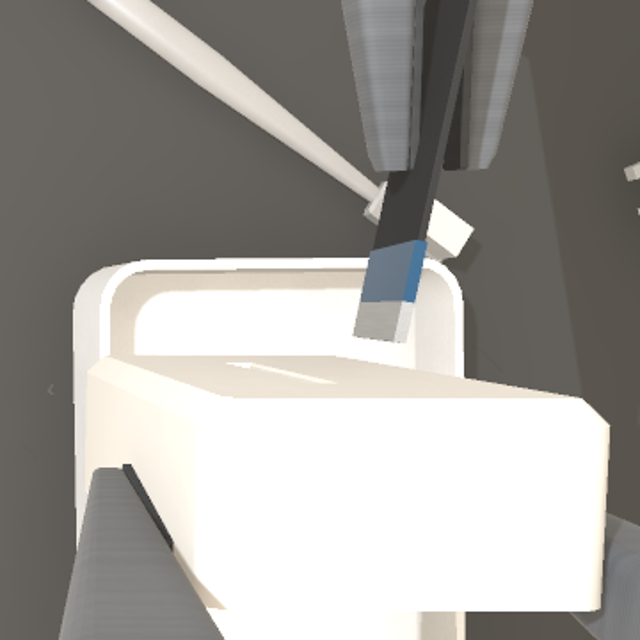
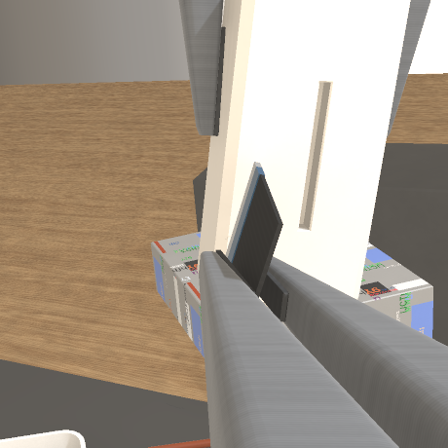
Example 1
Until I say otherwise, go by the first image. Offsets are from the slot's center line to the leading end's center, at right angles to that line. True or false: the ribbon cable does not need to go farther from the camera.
True

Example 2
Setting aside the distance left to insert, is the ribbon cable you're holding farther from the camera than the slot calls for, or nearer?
Farther

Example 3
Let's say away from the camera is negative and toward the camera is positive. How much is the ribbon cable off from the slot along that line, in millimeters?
-18.1 mm

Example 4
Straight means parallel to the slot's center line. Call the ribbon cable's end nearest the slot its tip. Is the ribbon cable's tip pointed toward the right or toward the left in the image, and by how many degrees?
Toward the left, 10°

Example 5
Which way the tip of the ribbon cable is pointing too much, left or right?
It points too much to the left.

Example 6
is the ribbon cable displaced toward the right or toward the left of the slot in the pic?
toward the right

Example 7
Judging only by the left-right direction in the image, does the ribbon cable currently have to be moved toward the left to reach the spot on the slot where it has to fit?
Yes

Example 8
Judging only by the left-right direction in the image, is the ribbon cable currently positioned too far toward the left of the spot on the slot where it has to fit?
No
